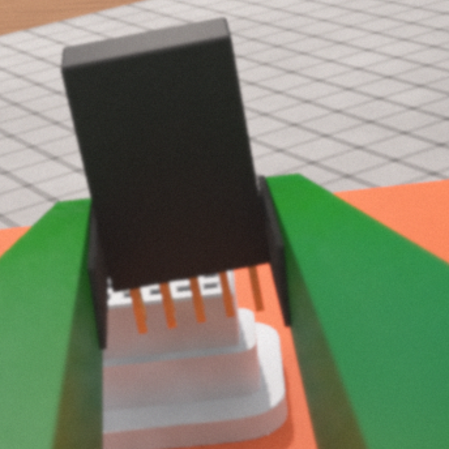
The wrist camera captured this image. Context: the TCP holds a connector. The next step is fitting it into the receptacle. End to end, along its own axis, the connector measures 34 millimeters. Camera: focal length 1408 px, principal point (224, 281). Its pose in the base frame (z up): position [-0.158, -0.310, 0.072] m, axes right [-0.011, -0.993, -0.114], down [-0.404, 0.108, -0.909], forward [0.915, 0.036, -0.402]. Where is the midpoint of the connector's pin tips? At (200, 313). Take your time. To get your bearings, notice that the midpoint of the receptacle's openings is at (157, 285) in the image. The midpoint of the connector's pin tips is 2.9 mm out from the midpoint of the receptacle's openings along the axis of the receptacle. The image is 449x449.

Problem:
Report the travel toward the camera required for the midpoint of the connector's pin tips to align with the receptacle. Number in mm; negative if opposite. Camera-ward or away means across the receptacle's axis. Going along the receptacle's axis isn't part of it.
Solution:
-17
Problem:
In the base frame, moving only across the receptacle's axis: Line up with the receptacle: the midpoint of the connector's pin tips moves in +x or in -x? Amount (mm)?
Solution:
+x, 16 mm
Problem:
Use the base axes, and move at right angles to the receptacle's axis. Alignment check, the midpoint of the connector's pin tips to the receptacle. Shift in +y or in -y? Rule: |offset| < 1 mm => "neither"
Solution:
+y
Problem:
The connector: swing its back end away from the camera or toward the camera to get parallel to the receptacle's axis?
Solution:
Away
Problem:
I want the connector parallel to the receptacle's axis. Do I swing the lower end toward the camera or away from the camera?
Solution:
Toward
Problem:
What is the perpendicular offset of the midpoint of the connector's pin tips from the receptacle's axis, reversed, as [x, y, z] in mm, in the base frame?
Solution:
[16.3, 6.1, 0.0]
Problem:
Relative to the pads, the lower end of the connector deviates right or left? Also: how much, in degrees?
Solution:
Right, 4.3 degrees
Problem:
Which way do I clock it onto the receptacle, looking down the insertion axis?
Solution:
Clockwise
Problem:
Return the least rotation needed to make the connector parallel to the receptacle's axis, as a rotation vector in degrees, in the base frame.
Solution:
[3, 2, 0]
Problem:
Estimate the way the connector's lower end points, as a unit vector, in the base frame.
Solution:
[0.04, -0.06, -1.00]
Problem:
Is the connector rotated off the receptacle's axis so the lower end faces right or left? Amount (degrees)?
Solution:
Right, 3.6 degrees
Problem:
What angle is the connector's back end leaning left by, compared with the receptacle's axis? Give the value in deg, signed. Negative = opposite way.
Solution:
3.6
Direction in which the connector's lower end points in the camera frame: [0.17, 0.88, 0.44]
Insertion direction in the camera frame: [0.11, 0.91, 0.40]
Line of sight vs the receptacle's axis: 66.5 degrees
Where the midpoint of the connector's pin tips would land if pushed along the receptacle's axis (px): (203, 335)
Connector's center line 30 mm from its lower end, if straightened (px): (168, 69)
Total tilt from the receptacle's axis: 4.2 degrees
